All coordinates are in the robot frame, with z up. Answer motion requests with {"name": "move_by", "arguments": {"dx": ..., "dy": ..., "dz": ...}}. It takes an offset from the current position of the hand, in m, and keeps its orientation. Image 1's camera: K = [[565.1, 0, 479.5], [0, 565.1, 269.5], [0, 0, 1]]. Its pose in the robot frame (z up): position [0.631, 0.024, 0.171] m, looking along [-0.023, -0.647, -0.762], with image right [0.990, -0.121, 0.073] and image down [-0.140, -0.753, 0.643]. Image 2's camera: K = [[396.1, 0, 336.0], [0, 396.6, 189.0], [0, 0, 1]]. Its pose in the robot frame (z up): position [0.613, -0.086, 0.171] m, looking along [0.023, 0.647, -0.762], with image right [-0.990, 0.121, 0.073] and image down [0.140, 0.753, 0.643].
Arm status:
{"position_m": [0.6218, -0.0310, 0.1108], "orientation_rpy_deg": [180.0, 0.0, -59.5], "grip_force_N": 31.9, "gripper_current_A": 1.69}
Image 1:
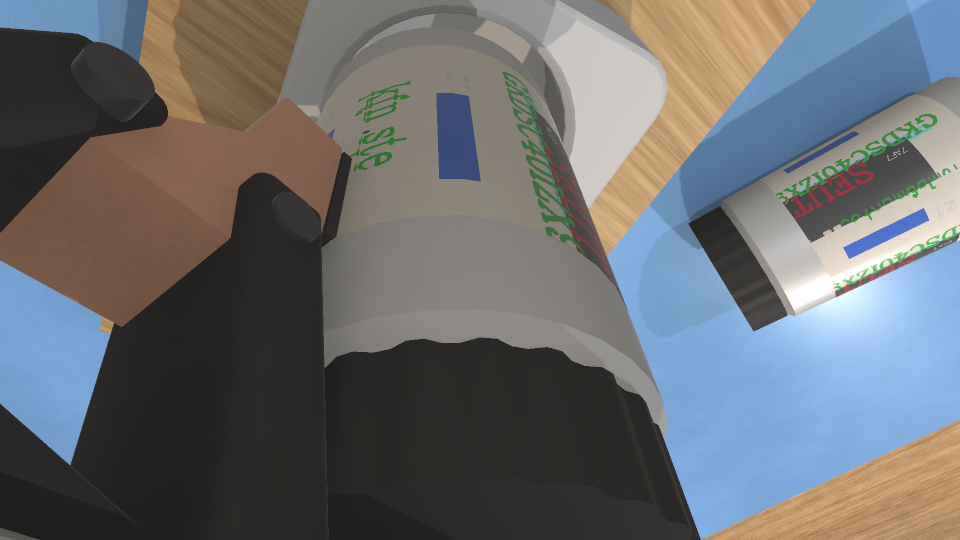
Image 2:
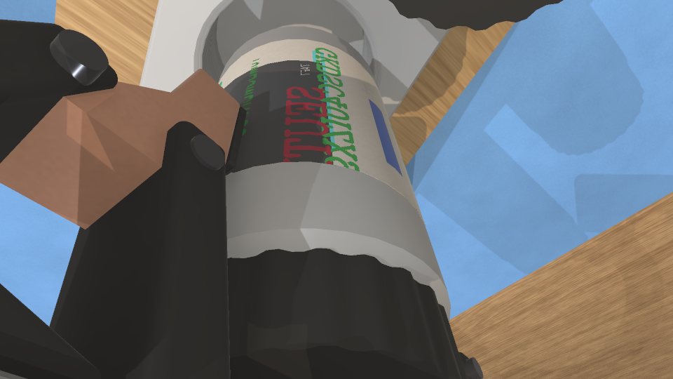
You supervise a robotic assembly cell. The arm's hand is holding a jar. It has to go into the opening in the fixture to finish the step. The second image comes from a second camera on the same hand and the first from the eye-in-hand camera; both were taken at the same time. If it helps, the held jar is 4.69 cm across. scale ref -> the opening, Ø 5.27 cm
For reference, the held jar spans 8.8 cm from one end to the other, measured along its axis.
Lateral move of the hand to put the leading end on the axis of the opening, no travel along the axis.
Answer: {"name": "move_by", "arguments": {"dx": 0.0021, "dy": -0.0043, "dz": 0.0000}}

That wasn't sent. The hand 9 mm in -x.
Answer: {"name": "move_by", "arguments": {"dx": -0.0090, "dy": 0.0000, "dz": 0.0000}}
